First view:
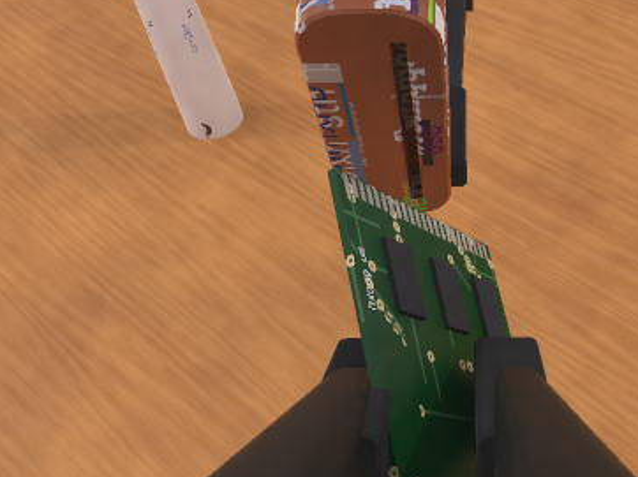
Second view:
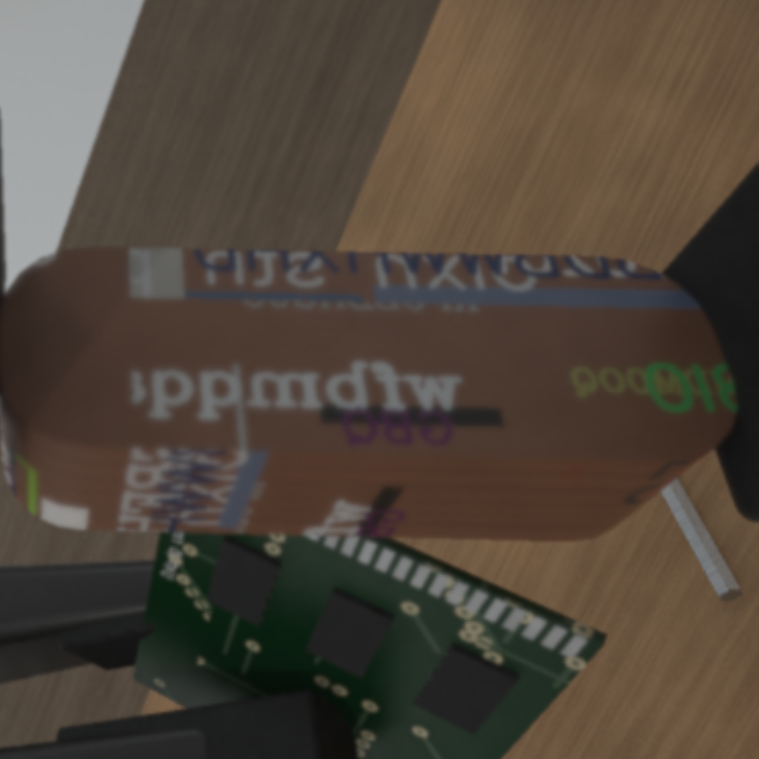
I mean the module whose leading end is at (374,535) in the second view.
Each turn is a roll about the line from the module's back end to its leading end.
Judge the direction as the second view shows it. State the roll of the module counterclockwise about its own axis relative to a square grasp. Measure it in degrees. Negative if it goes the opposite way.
-31
